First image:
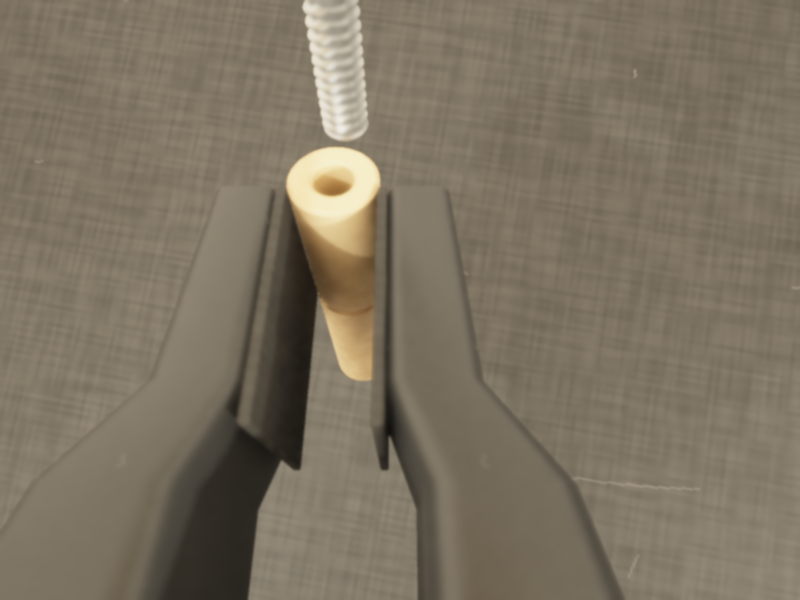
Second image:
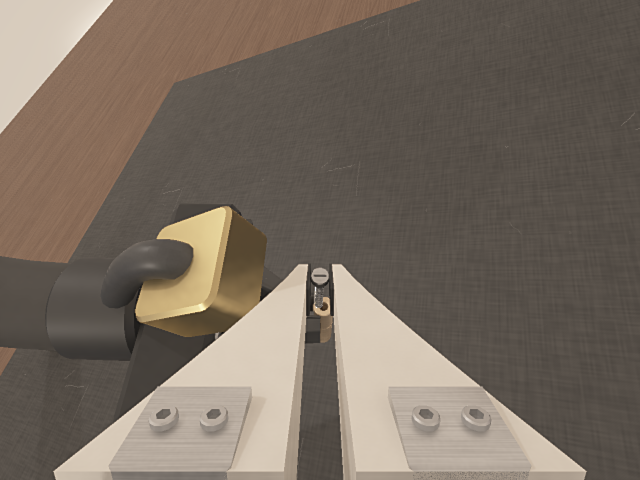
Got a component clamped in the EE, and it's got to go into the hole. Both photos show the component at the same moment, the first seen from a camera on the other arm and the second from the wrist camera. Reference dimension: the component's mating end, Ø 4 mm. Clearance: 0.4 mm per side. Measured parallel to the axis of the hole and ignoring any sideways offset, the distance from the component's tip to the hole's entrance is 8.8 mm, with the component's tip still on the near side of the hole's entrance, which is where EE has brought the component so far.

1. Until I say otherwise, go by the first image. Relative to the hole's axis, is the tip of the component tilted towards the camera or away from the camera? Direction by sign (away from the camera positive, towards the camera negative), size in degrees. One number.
-1.3
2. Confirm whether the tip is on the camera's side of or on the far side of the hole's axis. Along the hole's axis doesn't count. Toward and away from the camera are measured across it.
Camera's side
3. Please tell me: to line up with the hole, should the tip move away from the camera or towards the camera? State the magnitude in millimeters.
2.8 mm away
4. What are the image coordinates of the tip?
(346, 127)
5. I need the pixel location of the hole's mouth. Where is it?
(333, 177)
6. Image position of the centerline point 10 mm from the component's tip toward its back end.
(332, 12)
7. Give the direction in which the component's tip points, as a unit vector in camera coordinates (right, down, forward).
[0.00, 0.52, 0.86]
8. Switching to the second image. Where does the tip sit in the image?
(318, 304)
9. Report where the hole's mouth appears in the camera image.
(323, 306)
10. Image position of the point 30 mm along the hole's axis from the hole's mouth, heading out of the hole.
(324, 281)
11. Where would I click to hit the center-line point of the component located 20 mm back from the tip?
(319, 287)
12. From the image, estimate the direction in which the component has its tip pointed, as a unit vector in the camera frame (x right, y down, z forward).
[-0.02, 0.51, 0.86]
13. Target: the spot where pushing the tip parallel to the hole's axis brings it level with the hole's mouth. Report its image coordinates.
(318, 310)
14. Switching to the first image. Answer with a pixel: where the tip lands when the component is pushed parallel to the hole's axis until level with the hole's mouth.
(354, 194)
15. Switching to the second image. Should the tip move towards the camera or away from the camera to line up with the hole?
Away
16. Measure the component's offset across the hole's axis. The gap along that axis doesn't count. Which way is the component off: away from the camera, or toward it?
toward
